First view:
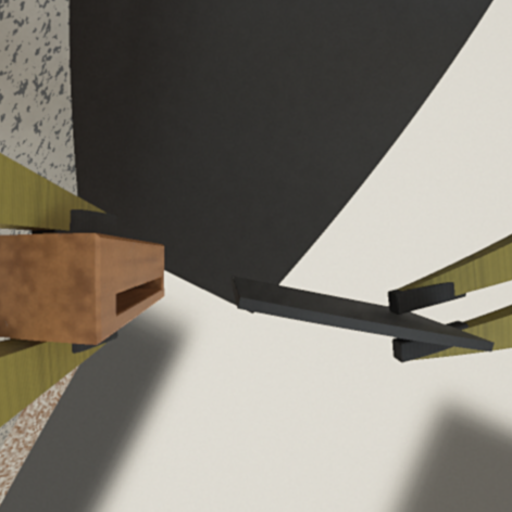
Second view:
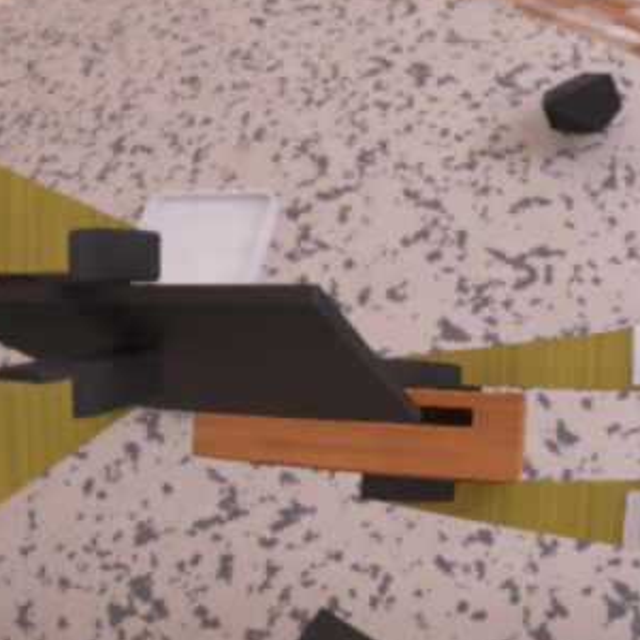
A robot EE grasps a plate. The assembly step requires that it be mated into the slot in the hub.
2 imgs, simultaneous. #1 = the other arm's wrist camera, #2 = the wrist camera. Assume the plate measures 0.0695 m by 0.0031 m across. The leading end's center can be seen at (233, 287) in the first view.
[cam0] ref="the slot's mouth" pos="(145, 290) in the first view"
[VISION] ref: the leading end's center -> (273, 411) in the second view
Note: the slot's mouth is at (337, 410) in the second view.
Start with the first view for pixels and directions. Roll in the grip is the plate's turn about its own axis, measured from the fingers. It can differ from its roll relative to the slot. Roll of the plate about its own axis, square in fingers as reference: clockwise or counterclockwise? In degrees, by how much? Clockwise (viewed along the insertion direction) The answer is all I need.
0°
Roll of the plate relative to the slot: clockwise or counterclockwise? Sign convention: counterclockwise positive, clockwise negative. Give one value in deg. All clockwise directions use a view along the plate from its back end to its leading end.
1
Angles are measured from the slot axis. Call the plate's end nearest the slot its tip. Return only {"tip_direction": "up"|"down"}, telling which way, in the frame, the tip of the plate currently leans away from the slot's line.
{"tip_direction": "up"}
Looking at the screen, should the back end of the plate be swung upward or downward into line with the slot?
upward
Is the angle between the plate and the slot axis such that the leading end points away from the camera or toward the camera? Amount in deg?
toward, 1°
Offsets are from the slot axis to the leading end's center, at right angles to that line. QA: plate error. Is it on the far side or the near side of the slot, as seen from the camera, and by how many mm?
Far side, 7 mm
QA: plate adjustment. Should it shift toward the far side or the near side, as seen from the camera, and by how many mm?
Near side, 7 mm
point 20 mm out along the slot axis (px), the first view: (206, 291)
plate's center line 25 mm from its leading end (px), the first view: (304, 301)
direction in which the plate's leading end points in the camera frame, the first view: [-0.98, -0.20, 0.08]
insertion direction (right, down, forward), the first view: [-1.00, 0.00, 0.09]
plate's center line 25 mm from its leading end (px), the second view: (232, 387)
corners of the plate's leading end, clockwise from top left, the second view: (144, 396), (421, 410), (420, 424), (142, 408)
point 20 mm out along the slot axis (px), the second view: (315, 411)
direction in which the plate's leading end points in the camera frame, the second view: [0.29, 0.38, 0.88]
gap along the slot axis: 2.9 cm
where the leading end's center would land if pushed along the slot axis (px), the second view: (310, 410)
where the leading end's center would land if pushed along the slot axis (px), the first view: (149, 287)
